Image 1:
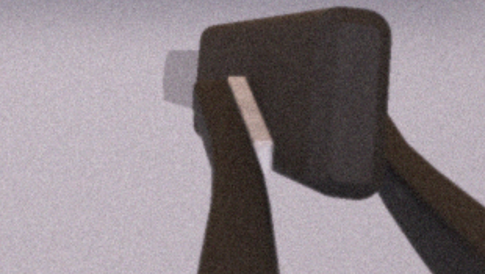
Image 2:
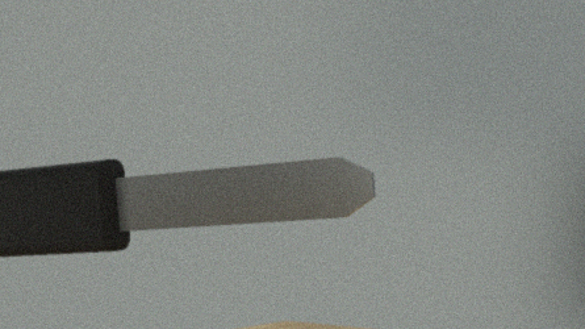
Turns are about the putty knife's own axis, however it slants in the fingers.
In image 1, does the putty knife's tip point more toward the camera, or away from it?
Away
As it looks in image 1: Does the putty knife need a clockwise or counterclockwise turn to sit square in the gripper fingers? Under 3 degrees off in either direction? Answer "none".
Counterclockwise
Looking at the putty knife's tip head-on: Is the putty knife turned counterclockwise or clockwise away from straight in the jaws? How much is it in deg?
6.5 degrees counterclockwise
